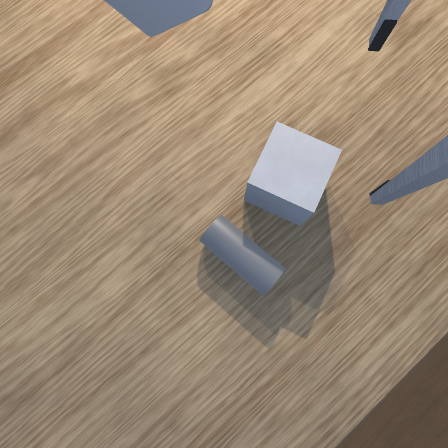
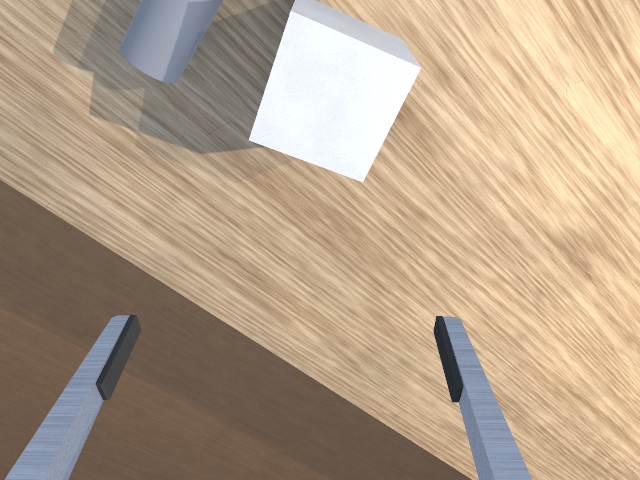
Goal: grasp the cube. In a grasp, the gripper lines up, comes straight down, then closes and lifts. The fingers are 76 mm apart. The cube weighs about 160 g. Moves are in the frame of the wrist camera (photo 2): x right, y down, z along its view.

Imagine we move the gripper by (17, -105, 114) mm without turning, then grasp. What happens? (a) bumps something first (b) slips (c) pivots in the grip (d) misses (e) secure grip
e

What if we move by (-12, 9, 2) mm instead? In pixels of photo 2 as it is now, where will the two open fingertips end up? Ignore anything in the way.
(98, 354) and (388, 355)

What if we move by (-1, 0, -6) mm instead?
(127, 325) and (437, 327)

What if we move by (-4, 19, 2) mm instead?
(127, 391) and (417, 393)

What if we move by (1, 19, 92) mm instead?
(221, 325) and (385, 326)

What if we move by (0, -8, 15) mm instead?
(160, 286) and (421, 287)

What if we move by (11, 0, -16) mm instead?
(162, 334) and (503, 336)
